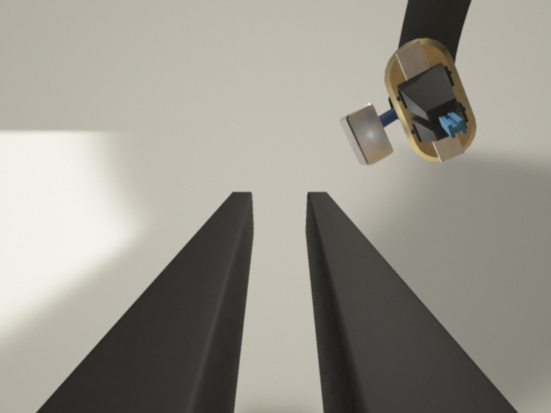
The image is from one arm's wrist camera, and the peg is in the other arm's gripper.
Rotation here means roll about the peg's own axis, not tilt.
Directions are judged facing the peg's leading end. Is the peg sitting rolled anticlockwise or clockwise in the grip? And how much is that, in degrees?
2° clockwise
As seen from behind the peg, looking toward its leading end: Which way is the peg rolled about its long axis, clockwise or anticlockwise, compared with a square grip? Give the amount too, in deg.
2° anticlockwise
